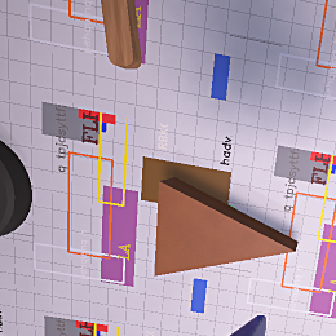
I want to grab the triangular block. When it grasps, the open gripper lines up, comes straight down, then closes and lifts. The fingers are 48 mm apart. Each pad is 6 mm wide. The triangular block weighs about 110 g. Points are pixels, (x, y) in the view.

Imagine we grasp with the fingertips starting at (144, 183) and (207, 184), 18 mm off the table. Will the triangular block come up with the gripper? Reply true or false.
false
